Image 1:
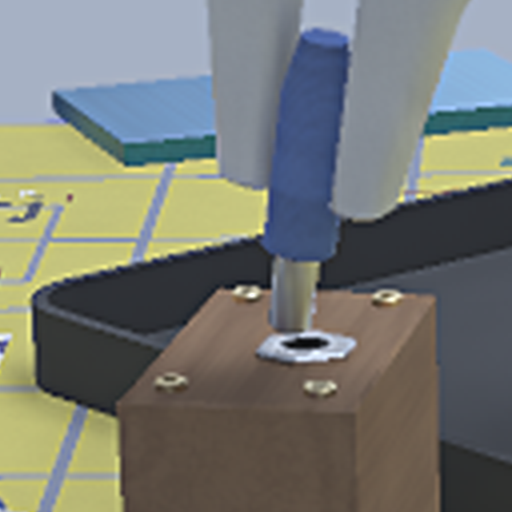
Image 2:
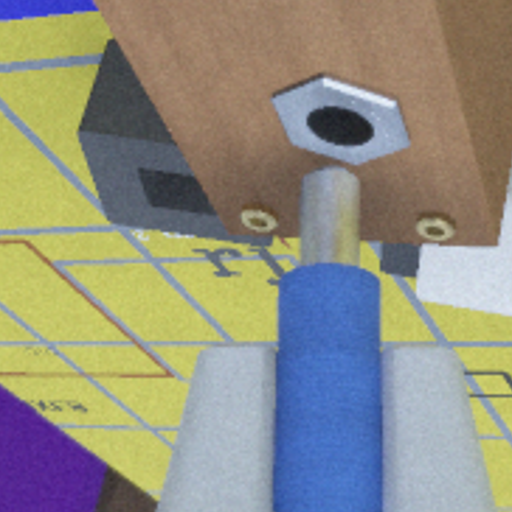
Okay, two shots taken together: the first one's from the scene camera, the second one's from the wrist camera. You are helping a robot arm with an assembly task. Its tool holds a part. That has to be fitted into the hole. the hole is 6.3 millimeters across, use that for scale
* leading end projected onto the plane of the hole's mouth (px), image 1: (289, 352)
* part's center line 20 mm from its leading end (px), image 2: (328, 379)
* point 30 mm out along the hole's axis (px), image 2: (269, 431)
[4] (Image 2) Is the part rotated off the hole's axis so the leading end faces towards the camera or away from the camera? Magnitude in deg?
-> 1° towards
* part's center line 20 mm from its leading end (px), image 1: (307, 179)
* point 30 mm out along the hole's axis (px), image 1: (298, 109)
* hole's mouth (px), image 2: (340, 126)
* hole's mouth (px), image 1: (305, 344)
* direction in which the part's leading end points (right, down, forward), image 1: [-0.13, 0.86, 0.50]
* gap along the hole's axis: 3.0 mm
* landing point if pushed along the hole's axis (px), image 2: (336, 149)
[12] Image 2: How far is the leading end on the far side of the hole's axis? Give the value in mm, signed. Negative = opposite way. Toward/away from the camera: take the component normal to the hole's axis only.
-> 4.0
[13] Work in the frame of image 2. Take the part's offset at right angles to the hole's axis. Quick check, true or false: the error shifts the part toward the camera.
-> False
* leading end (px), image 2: (330, 176)
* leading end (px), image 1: (288, 329)
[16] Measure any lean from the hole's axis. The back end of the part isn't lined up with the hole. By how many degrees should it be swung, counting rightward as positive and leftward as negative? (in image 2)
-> -11°
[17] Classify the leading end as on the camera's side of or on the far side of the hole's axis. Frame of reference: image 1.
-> camera's side
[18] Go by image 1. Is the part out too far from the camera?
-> No
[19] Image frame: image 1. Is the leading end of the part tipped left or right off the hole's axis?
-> left
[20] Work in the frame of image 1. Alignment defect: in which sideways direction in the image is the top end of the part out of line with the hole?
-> Right
